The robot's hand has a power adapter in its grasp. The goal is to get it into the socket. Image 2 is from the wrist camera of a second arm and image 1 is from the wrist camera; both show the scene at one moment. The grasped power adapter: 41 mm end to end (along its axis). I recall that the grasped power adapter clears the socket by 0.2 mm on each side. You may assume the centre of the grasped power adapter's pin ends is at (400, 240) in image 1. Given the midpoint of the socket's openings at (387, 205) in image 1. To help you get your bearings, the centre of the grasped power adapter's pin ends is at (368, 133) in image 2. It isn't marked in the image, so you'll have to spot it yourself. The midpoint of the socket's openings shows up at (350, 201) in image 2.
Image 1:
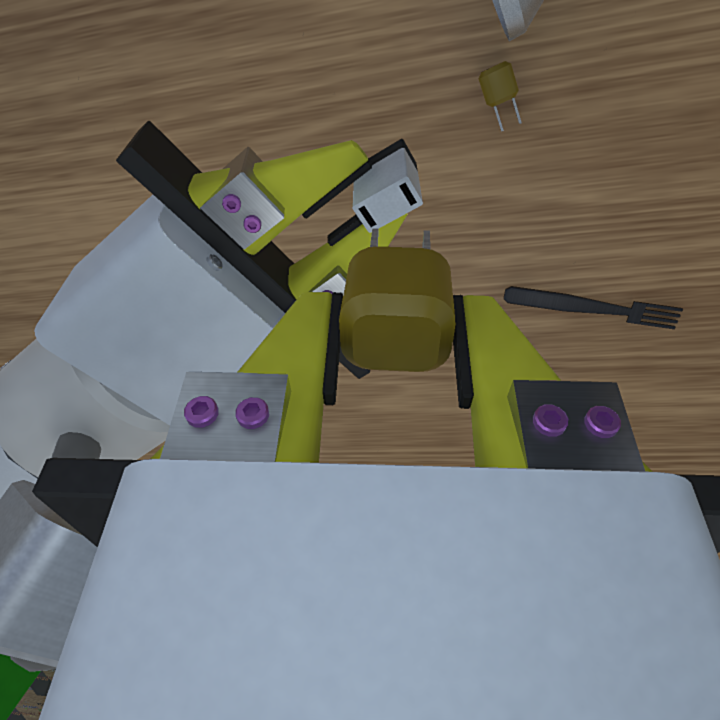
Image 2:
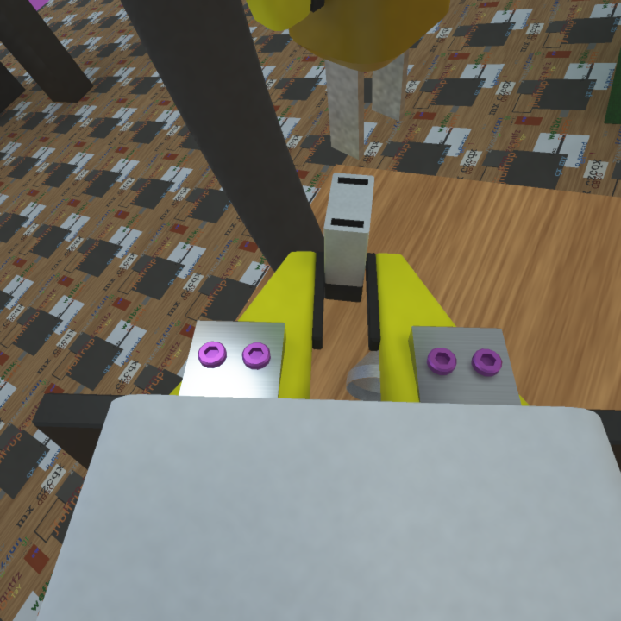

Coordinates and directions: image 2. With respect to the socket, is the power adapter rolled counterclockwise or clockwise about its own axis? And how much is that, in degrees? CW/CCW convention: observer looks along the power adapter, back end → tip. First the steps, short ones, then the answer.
Across its tip, its midline runs from (354, 127) to (381, 139)
Matched to the socket, that would run from (351, 133) to (385, 133)
So it's rolled about 32° clockwise
=> clockwise, 32°
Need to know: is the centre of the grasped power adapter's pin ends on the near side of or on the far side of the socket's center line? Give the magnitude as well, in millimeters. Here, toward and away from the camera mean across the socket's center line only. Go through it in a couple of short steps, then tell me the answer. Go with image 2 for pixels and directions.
Image 2: tip at (368, 133), socket at (350, 201)
Image 1: tip at (400, 240), socket at (387, 205)
Let g be the gap along the axis, d the offset away from image 2's camera, and s the offset to the right in image 2
s ≈ 2.5 mm
In image 2 it looks 12.5 mm out along the axis: 0.72 g + 0.69 d - 0.01 s = 12.5
In image 1 it looks 2.7 mm across the axis (right is positive): 0.88 d + 0.48 s = 2.7
Solving: g = 15.8 mm, d = 1.7 mm
=> far side, 1.7 mm
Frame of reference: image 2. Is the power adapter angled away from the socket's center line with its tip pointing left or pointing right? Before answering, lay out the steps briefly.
Tip at (368, 133)
20 mm back along its center line: (368, 21)
If it were straight, that would be at (378, 18)
The difference has a component of 9.2 px left
At about 6.67 px/mm, that's 9.2 / 6.67 = 1.4 mm
Its back end leans asin(1.4 / 20) = 4° that way, so its tip points right
=> right
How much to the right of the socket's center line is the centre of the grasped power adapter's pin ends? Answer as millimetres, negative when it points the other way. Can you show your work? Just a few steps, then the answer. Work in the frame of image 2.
Tip at (368, 133), socket at (350, 201)
Gap along the axis ≈ 15.8 mm
Pushed straight in, it lands at (362, 196)
Its miss has a component of 11.8 px right
Scale that way ≈ 4.65 px/mm
Offset = 11.8 / 4.65 = 2.5 mm
=> 2.5
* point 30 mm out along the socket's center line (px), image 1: (391, 268)
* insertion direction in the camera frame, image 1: [0.00, -0.69, 0.73]
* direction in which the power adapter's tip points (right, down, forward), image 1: [0.07, -0.66, 0.75]
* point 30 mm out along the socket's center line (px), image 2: (358, 62)
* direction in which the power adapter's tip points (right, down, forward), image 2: [0.09, 0.52, 0.85]
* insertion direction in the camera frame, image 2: [0.01, 0.55, 0.84]
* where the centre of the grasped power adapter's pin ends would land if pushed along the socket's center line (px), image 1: (397, 209)
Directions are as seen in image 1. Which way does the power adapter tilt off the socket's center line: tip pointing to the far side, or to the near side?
far side
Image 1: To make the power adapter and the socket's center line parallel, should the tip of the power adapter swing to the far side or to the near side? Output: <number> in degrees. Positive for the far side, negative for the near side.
-3
